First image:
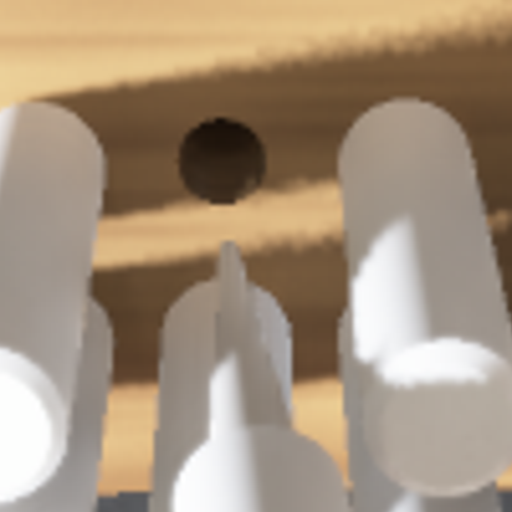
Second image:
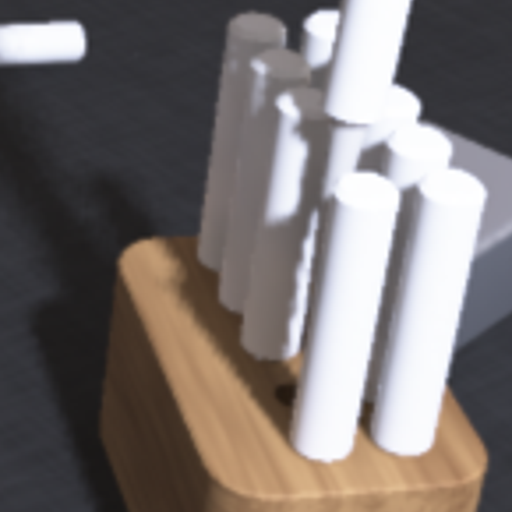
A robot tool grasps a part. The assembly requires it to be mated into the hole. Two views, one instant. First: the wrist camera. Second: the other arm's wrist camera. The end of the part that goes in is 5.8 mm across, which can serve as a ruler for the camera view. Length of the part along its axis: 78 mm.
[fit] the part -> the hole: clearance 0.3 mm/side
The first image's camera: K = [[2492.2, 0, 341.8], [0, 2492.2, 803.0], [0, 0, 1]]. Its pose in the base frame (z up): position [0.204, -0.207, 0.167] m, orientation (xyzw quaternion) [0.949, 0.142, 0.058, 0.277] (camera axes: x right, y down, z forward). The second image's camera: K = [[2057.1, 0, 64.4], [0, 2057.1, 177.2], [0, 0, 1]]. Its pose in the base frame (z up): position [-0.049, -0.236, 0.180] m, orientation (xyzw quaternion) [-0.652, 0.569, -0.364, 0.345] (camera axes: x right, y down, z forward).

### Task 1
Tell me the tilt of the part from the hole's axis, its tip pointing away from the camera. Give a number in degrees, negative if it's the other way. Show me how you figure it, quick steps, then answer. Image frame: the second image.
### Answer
Tip at (308, 306)
30 mm back along its center line: (347, 130)
If it were straight, that would be at (337, 135)
The difference has a component of 7.9 px away from the camera
At about 3.15 px/mm, that's 7.9 / 3.15 = 2.5 mm
Its rear end leans asin(2.5 / 30) = 5° that way, so its tip points toward the camera
=> -5
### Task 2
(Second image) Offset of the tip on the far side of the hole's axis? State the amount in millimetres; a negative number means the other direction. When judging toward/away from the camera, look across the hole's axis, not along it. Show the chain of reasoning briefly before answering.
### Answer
The second image: tip at (308, 306), hole at (293, 395)
The first image: tip at (228, 247), hole at (222, 162)
Let g be the gap along the axis, d the offset away from the second image's camera, and s the offset to the right in the second image
s ≈ 0.0 mm
In the second image it looks 13.9 mm out along the axis: 0.82 g + 0.57 d = 13.9
In the first image it looks 0.5 mm across the axis (right is positive): 0.94 d - 0.35 s = 0.5
Solving: g = 16.6 mm, d = 0.5 mm
=> 0.5
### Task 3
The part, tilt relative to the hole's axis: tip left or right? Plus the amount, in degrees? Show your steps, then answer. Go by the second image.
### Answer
Tip at (308, 306)
30 mm back along its center line: (347, 130)
If it were straight, that would be at (337, 135)
The difference has a component of 8.8 px right
At about 6.86 px/mm, that's 8.8 / 6.86 = 1.3 mm
Its rear end leans asin(1.3 / 30) = 2° that way, so its tip points left
=> 2 degrees left
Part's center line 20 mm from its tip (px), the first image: (246, 389)
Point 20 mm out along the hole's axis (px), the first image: (219, 263)
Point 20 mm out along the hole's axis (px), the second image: (311, 289)
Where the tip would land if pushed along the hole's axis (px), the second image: (293, 393)
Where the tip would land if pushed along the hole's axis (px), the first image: (229, 165)
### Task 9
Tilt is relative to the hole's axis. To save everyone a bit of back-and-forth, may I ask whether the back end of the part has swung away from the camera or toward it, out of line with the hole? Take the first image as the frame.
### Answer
Away
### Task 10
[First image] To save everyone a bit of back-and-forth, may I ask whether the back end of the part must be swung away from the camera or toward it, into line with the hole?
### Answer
Toward
